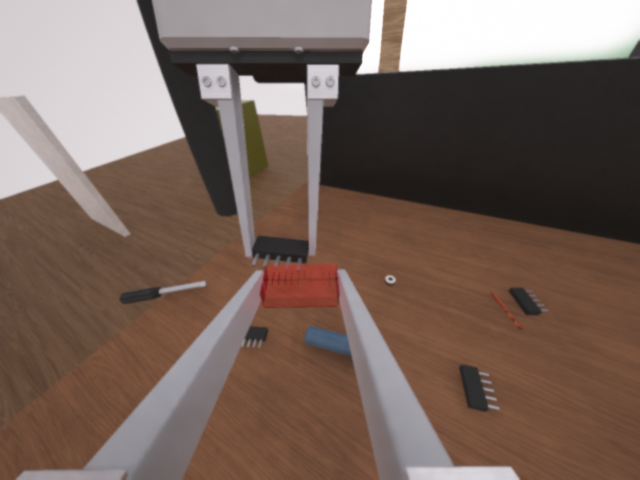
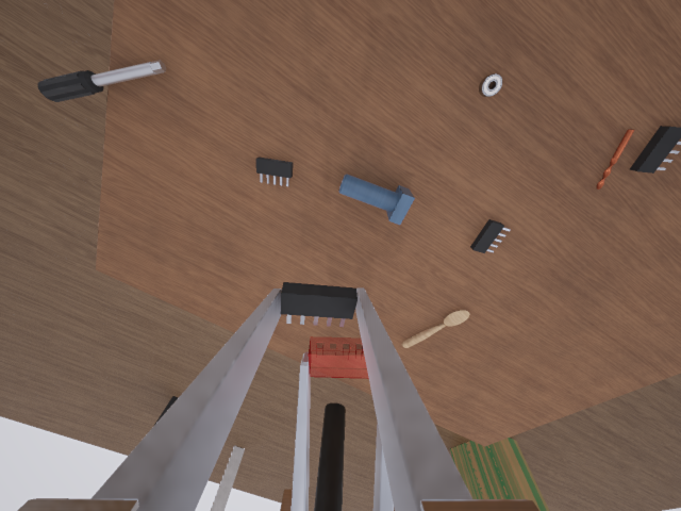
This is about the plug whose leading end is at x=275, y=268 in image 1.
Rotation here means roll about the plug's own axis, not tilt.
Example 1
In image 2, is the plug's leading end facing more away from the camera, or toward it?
Away
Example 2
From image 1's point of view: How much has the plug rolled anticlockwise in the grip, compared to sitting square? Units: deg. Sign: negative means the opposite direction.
-1.8
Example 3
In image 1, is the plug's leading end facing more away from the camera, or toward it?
Toward
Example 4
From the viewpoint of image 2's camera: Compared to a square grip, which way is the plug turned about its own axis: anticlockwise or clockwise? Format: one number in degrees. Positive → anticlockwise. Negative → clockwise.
1.8
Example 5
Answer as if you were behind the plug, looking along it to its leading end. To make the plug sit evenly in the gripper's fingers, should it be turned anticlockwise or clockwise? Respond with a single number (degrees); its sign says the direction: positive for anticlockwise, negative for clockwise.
-1.8
